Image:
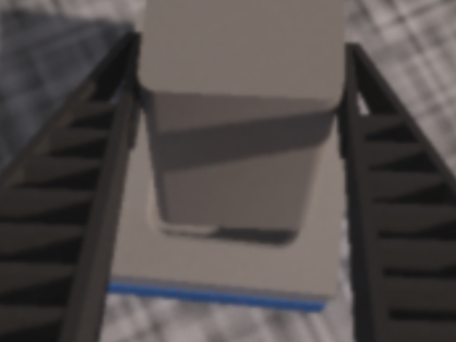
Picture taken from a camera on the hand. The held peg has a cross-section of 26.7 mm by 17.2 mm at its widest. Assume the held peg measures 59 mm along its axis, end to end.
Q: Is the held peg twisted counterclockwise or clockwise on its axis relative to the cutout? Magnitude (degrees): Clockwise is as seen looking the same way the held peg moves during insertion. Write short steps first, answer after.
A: Across its tip, its midline runs from (160, 176) to (311, 182)
Matched to the cutout, that would run from (161, 173) to (311, 185)
So it's rolled about 2° counterclockwise
=> Counterclockwise, 2 deg
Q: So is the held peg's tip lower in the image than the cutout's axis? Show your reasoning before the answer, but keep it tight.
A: Tip at (236, 179), cutout at (227, 188)
Gap along the axis ≈ 32.9 mm
Pushed straight in, it lands at (221, 211)
Its miss has a component of 22.2 px down in the image
Scale that way ≈ 4.93 px/mm
Offset = 22.2 / 4.93 = 4.5 mm
=> Yes
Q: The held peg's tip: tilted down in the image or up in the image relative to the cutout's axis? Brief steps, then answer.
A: Tip at (236, 179)
50 mm back along its center line: (242, 62)
If it were straight, that would be at (269, 108)
The difference has a component of 45.9 px up in the image
At about 7.03 px/mm, that's 45.9 / 7.03 = 6.5 mm
Its rear end leans asin(6.5 / 50) = 7° that way, so its tip points down in the image
=> Down
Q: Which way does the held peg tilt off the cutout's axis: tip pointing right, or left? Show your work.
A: Tip at (236, 179)
50 mm back along its center line: (242, 62)
If it were straight, that would be at (269, 108)
The difference has a component of 27.0 px left
At about 7.21 px/mm, that's 27.0 / 7.21 = 3.7 mm
Its rear end leans asin(3.7 / 50) = 4° that way, so its tip points right
=> Right
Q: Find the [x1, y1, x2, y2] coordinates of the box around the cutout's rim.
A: [149, 133, 301, 246]
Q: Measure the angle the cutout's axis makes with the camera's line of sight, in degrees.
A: 11 deg
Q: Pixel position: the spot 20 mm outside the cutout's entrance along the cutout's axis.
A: (236, 169)
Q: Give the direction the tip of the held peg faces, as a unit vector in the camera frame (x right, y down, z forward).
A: [-0.06, 0.51, 0.86]
